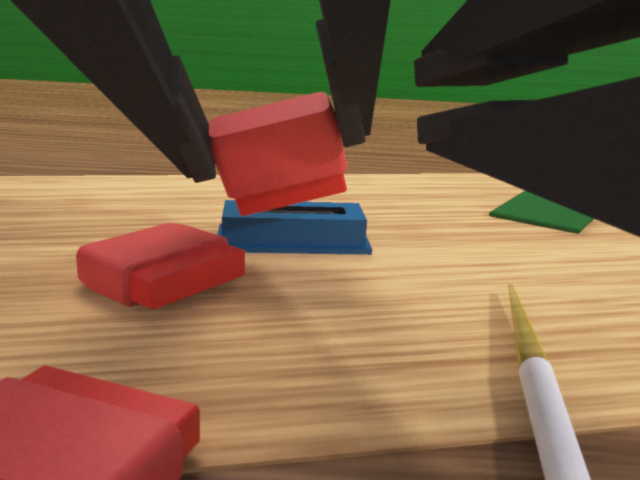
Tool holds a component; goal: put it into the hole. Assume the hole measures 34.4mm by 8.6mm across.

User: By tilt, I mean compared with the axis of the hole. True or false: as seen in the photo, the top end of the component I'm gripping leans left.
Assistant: True

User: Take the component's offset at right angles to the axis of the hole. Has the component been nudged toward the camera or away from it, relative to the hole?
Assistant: Toward it

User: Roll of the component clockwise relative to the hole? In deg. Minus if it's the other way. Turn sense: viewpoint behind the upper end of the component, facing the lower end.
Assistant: 0

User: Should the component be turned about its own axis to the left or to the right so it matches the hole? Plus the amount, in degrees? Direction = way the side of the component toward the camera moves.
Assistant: 0°

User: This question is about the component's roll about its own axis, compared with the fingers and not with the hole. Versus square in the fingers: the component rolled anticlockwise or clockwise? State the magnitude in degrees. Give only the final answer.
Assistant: 0°

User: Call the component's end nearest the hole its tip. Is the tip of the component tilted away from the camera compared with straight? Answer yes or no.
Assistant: yes

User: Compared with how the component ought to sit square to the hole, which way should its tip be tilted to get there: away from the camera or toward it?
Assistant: Toward it
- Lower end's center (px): (292,196)
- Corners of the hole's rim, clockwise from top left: (242,204), (343,207), (346,214), (241,212)
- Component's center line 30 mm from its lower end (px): (268,114)
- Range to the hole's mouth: 23.3 cm
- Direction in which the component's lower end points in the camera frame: [0.20, 0.73, 0.65]
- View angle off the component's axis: 53°
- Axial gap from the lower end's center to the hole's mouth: 0.0081 m
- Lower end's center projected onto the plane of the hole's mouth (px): (292,221)
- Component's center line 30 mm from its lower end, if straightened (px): (296,98)
